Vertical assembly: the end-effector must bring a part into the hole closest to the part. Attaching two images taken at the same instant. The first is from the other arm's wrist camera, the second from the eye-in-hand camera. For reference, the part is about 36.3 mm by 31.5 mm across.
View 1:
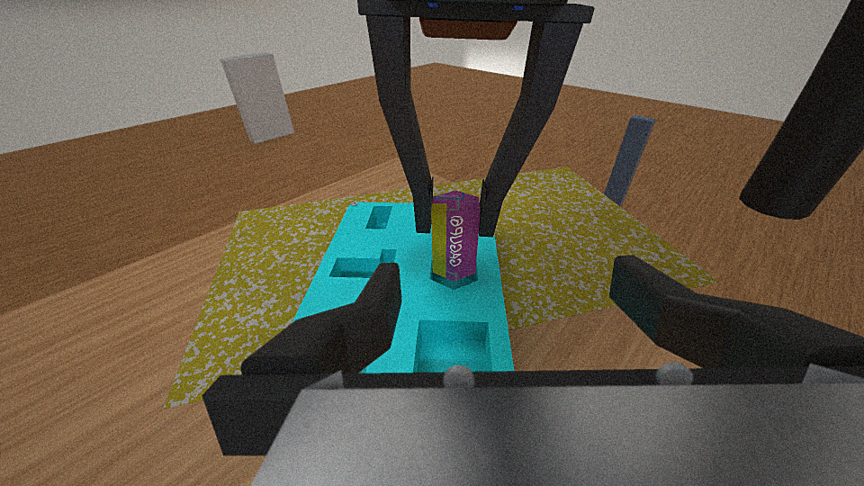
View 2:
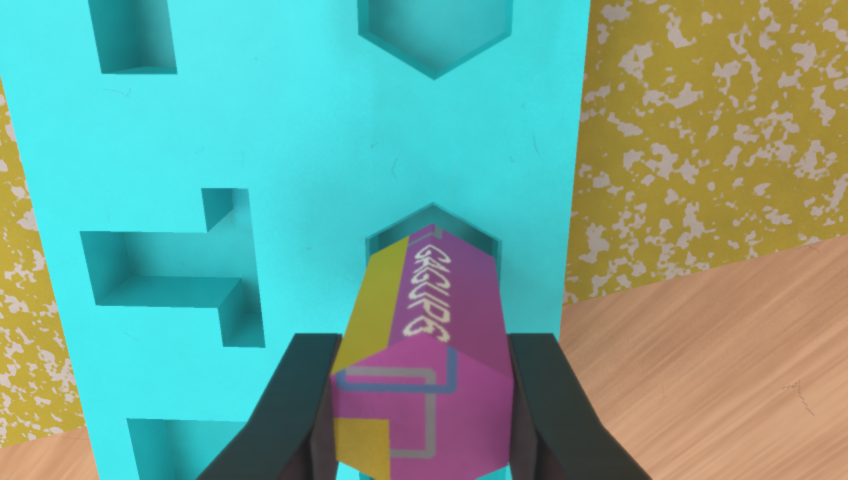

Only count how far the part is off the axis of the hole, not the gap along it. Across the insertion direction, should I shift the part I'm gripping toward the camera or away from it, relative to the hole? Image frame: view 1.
I should shift it away from the camera.
